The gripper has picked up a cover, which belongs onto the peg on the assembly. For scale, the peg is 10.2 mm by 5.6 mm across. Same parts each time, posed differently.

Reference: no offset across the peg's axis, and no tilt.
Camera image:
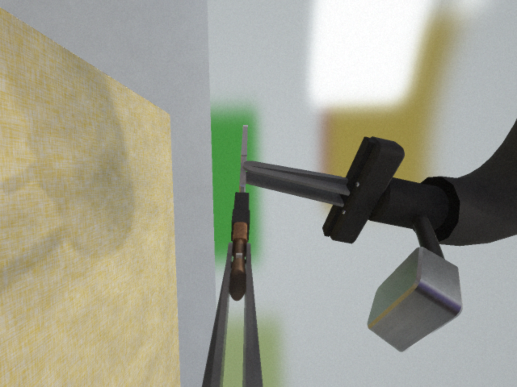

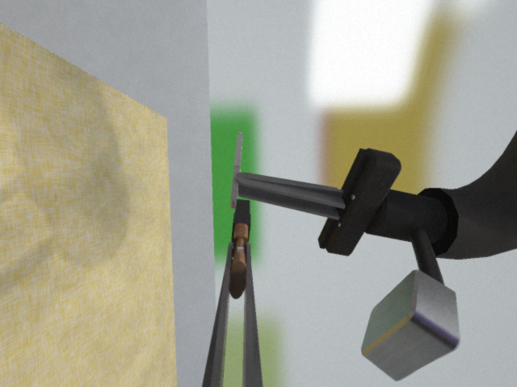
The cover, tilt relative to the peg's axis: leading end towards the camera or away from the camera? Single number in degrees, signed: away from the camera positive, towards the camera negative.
8

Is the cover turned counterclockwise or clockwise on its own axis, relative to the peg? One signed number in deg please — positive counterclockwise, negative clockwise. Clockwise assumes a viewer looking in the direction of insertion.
-2

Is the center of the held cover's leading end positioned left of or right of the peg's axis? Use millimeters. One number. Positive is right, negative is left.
8

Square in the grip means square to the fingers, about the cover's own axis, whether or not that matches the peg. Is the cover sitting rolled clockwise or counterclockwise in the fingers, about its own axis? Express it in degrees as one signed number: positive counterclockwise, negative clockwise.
-2

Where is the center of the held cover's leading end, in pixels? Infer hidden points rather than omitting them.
[242, 207]

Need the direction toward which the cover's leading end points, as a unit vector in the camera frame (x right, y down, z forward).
[-0.04, -0.41, 0.91]

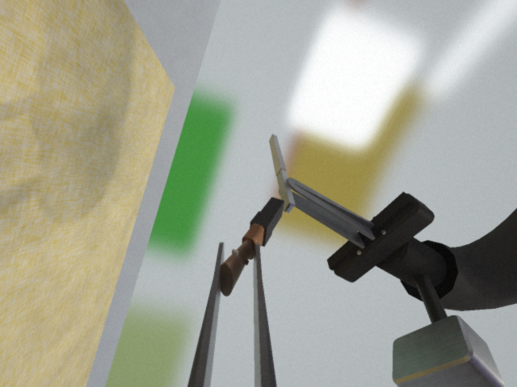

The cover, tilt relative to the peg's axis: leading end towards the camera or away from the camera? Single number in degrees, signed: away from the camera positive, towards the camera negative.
9

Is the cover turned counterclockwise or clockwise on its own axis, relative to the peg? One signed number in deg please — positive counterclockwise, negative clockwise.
21

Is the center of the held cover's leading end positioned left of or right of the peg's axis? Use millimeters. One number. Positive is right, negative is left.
-10

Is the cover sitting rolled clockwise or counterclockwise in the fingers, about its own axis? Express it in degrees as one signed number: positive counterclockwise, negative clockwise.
0

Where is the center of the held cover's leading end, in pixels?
[276, 206]

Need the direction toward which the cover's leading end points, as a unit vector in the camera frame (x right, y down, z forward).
[0.39, -0.44, 0.81]

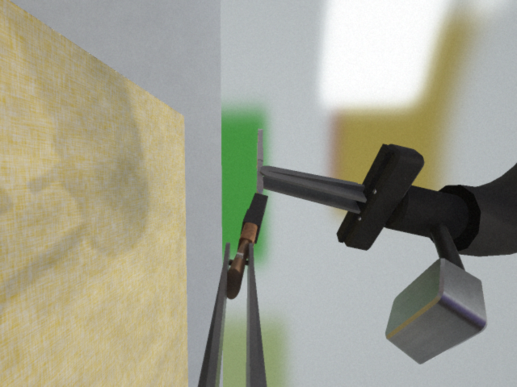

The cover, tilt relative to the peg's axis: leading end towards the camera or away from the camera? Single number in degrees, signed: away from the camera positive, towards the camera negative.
1

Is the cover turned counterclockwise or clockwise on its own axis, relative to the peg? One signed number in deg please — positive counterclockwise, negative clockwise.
-5

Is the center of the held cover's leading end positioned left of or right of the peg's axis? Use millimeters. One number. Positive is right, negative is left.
0

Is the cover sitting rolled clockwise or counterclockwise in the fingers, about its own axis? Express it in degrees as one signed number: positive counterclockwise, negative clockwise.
-5

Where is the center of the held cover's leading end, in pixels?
[260, 201]

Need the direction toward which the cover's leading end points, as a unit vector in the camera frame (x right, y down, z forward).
[0.18, -0.51, 0.84]

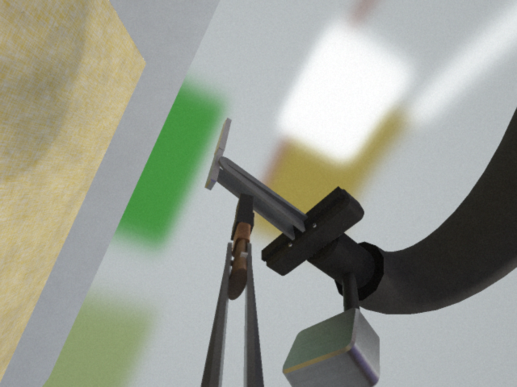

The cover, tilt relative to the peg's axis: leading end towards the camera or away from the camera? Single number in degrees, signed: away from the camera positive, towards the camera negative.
2

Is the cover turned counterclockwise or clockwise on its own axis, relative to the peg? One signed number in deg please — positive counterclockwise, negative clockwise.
17

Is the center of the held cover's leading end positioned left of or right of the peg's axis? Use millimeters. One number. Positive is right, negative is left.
29

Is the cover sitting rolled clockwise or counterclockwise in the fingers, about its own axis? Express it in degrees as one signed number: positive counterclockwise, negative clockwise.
-12

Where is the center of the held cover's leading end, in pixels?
[244, 202]

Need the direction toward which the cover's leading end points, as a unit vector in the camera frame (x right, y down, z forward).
[-0.01, -0.50, 0.86]

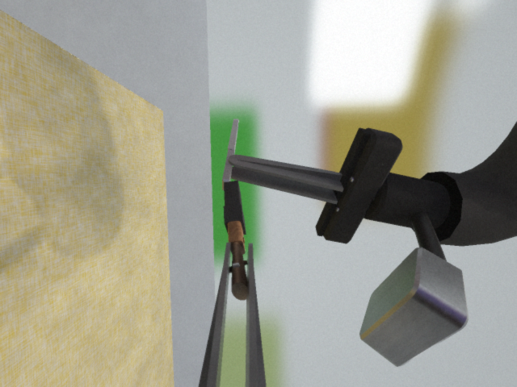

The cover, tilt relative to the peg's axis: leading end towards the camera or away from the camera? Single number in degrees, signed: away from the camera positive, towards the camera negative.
-13

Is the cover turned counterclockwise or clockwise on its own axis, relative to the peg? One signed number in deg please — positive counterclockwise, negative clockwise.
10

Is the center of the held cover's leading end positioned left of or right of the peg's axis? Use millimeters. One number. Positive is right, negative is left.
6

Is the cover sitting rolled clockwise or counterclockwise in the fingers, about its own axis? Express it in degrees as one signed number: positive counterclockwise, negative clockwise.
10

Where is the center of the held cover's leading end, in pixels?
[232, 188]

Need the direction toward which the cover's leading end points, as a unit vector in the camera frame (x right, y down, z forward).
[-0.14, -0.72, 0.68]

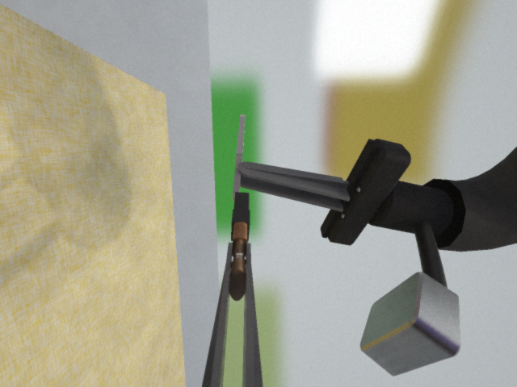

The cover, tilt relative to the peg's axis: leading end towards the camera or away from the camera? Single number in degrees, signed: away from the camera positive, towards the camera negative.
6

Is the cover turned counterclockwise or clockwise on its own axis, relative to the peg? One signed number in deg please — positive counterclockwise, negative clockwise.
0

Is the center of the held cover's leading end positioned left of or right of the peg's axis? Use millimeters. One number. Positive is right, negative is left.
5

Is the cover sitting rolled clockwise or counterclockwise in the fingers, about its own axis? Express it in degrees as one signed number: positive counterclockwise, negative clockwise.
0

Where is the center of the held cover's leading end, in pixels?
[241, 200]

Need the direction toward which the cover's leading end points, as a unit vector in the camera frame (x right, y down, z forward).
[-0.05, -0.53, 0.84]

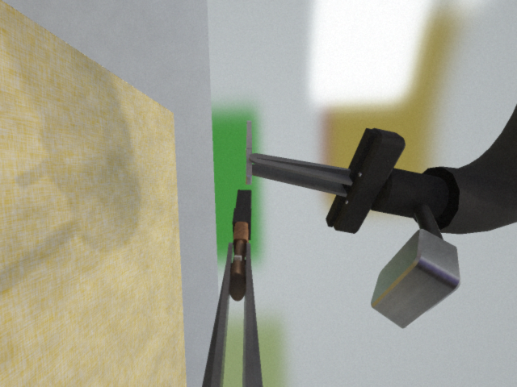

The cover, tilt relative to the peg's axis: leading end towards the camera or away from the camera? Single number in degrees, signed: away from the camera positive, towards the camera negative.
-3

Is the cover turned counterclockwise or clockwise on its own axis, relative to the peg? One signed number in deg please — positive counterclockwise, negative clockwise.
2

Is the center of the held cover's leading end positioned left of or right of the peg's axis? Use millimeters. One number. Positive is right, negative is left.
-3

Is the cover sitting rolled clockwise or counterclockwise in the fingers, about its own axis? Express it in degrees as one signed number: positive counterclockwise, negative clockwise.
3

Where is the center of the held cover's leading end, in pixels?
[244, 197]

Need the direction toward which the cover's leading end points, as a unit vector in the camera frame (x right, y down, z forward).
[-0.01, -0.58, 0.82]
